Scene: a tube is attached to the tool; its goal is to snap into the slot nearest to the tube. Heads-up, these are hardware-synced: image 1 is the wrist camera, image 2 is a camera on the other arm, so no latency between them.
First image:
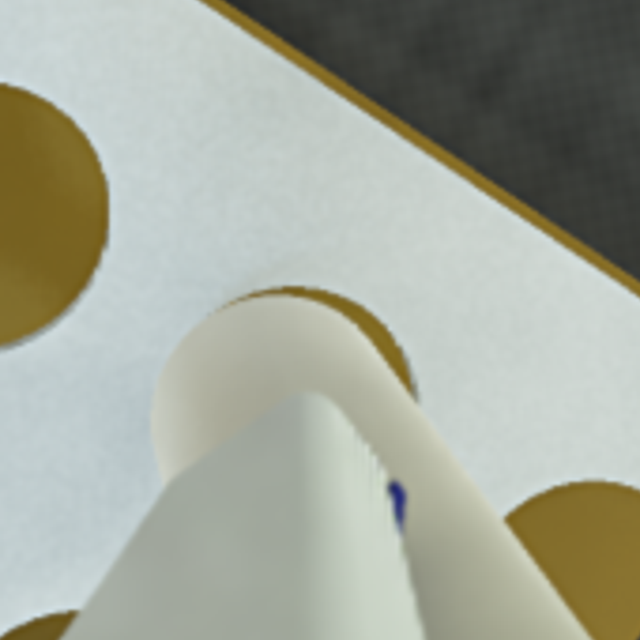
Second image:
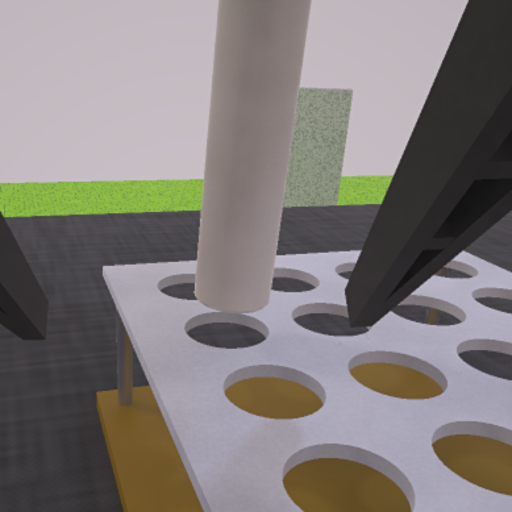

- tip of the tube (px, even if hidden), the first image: (271, 412)
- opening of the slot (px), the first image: (289, 420)
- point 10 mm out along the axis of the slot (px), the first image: (308, 448)
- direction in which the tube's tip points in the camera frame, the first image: [-0.22, -0.03, 0.98]
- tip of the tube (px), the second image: (231, 299)
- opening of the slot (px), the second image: (226, 328)
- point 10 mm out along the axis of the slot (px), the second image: (229, 290)
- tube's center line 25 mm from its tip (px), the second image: (243, 191)
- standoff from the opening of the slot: 9.2 mm
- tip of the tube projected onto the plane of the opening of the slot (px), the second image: (229, 335)
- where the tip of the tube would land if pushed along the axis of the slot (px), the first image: (255, 388)
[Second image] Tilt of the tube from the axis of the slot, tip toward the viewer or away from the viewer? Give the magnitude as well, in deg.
toward, 0.6 degrees
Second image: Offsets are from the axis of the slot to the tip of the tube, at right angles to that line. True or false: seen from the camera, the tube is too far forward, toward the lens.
True
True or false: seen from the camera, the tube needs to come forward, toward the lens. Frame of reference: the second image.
False
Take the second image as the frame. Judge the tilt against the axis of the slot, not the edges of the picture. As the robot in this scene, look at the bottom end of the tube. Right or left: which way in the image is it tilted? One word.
left
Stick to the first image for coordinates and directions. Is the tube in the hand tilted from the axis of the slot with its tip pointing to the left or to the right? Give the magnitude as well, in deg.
right, 1.5 degrees
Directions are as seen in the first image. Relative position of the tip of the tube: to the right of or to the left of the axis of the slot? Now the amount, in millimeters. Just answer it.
left, 2.6 mm
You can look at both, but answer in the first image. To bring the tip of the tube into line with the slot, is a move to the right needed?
yes
